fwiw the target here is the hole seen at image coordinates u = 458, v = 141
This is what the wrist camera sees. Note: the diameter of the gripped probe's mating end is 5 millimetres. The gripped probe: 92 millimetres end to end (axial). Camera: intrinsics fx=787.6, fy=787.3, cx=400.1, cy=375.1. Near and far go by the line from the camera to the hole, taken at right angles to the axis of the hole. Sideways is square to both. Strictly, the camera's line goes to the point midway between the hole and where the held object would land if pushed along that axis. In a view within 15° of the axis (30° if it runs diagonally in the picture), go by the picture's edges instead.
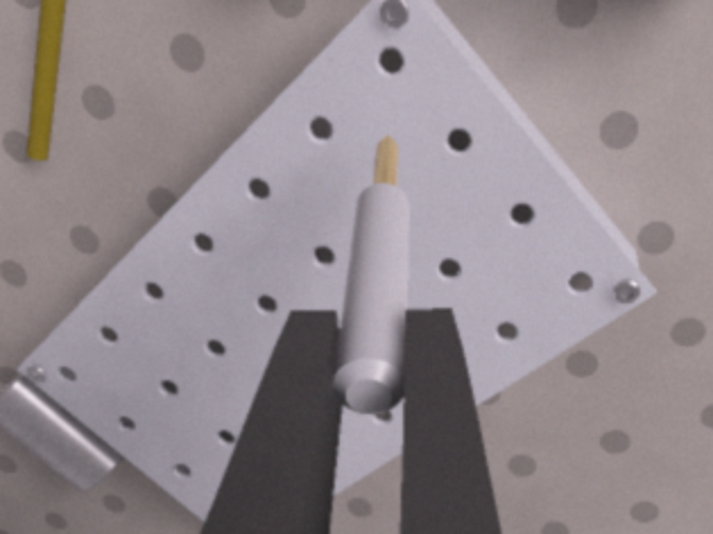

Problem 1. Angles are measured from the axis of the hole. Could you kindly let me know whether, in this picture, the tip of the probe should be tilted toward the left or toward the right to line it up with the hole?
The tip should be tilted toward the right.

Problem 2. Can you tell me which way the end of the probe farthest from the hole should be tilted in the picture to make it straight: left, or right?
Left

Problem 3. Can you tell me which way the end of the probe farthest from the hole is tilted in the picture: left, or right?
Right

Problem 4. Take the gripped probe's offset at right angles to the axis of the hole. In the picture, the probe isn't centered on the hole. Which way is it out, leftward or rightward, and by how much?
Leftward, 15.7 mm
